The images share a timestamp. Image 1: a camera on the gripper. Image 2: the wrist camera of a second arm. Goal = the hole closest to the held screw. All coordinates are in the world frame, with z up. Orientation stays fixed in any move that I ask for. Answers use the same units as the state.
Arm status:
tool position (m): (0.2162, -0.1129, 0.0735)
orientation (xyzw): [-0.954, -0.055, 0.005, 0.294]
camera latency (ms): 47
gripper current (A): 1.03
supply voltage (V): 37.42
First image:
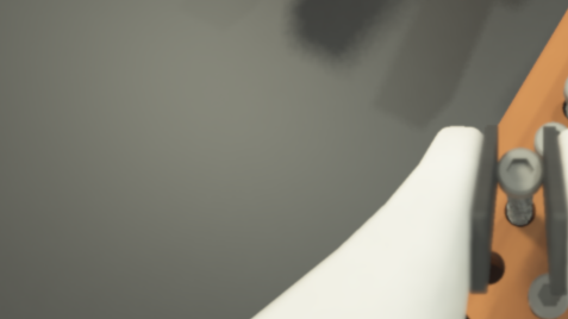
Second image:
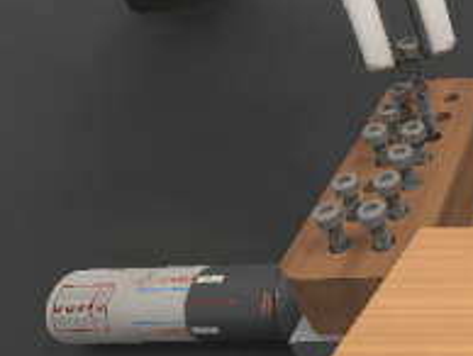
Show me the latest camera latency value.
47 ms
